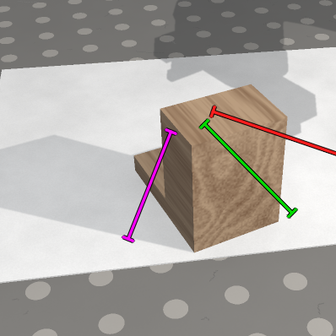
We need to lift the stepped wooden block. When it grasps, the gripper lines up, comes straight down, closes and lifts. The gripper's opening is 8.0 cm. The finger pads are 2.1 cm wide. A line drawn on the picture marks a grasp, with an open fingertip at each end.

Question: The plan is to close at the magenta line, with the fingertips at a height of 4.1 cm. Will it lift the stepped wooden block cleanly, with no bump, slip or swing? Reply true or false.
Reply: false
